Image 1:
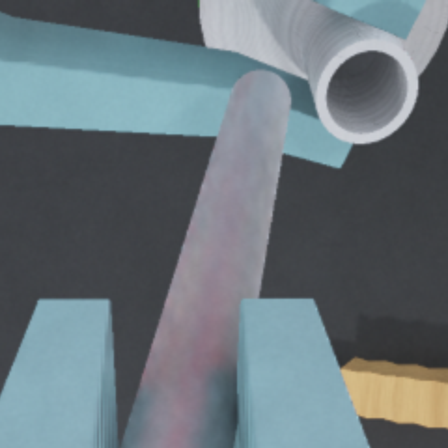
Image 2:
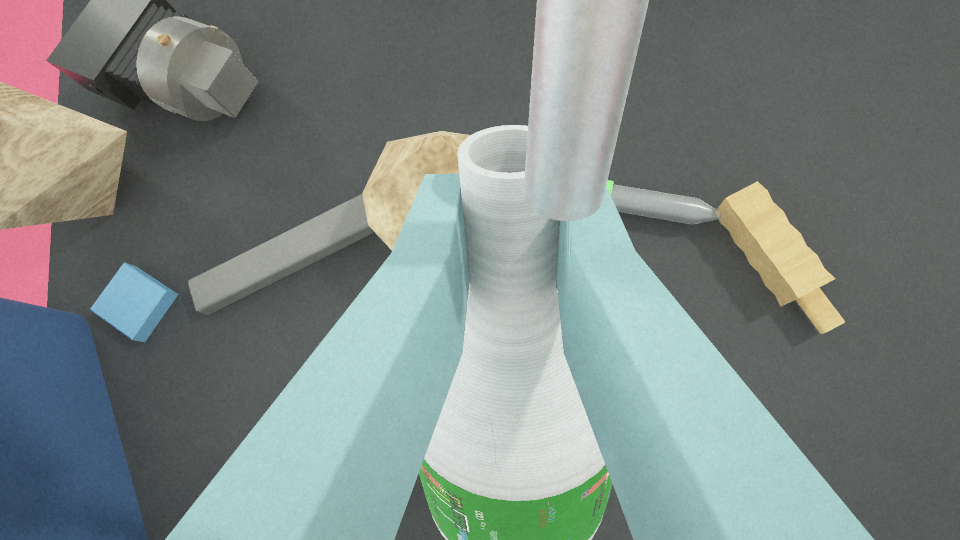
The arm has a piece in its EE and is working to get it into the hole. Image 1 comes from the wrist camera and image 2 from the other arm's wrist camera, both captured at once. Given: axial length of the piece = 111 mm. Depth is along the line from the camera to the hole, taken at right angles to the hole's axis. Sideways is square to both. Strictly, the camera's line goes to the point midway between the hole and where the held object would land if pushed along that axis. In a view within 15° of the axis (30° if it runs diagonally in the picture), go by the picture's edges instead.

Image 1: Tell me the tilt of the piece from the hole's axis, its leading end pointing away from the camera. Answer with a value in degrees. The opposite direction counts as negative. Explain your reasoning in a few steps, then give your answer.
Leading end at (260, 102)
50 mm back along its center line: (229, 230)
If it were straight, that would be at (282, 233)
The difference has a component of 19.4 px toward the camera
At about 7.05 px/mm, that's 19.4 / 7.05 = 2.8 mm
Its rear end leans asin(2.8 / 50) = 3° that way, so its leading end points away from the camera
Answer: 3
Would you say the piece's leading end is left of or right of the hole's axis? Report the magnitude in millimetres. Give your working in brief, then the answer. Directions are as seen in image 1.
Leading end at (260, 102), hole at (366, 93)
Gap along the axis ≈ 3.0 mm
Pushed straight in, it lands at (258, 96)
Its miss has a component of 104.6 px left
Scale that way ≈ 6.05 px/mm
Offset = 104.6 / 6.05 = 17.3 mm
Answer: 17.3 mm left
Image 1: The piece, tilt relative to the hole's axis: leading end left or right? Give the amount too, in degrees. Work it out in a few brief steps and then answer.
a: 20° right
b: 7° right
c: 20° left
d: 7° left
Leading end at (260, 102)
50 mm back along its center line: (229, 230)
If it were straight, that would be at (282, 233)
The difference has a component of 49.3 px left
At about 7.72 px/mm, that's 49.3 / 7.72 = 6.4 mm
Its rear end leans asin(6.4 / 50) = 7° that way, so its leading end points right
Answer: b
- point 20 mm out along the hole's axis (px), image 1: (385, 136)
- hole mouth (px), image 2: (510, 149)
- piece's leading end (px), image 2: (563, 193)
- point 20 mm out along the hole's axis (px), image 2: (508, 17)
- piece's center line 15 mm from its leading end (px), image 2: (578, 89)
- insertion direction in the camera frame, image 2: [0.05, 0.74, 0.67]
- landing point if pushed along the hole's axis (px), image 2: (561, 211)
